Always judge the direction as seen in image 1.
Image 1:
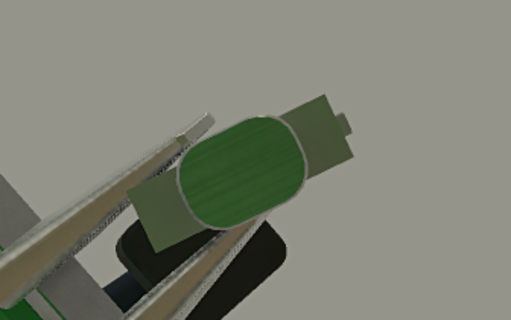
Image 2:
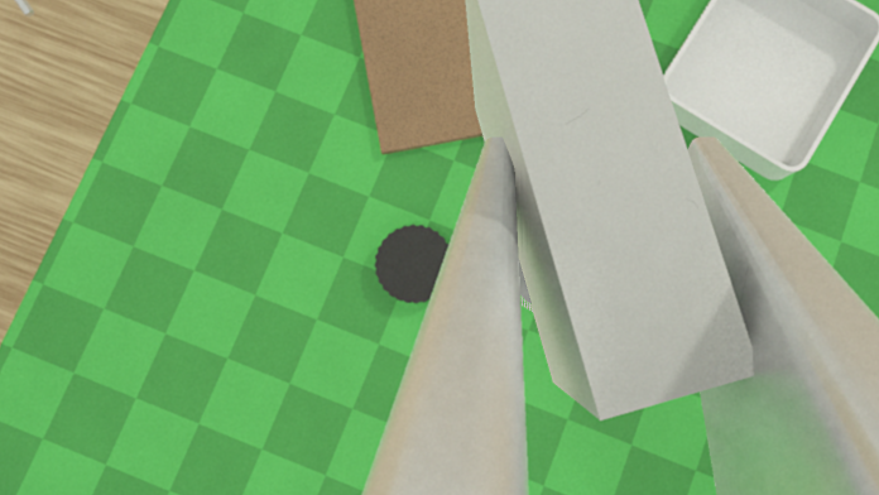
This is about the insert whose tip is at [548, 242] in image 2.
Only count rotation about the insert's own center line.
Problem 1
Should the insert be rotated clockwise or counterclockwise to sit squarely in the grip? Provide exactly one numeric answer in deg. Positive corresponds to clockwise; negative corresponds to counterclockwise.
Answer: -16
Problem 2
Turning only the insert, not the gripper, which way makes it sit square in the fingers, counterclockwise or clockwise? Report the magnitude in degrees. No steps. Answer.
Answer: 16° counterclockwise
